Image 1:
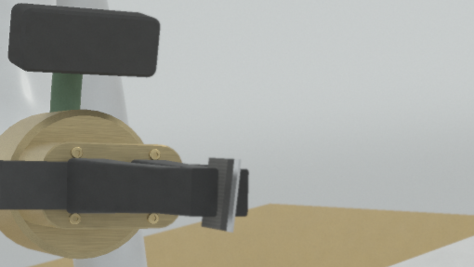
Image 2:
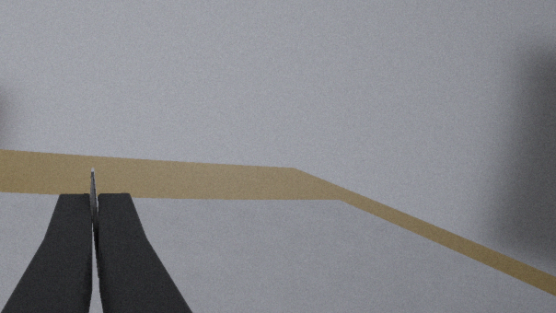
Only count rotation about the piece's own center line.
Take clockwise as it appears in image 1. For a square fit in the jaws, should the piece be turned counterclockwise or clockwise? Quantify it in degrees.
5° counterclockwise
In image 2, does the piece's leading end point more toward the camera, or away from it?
Away
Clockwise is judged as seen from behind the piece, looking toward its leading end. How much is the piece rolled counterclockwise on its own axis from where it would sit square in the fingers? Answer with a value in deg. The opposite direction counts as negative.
5
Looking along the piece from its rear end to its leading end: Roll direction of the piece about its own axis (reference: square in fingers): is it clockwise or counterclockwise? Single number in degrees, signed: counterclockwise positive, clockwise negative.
5
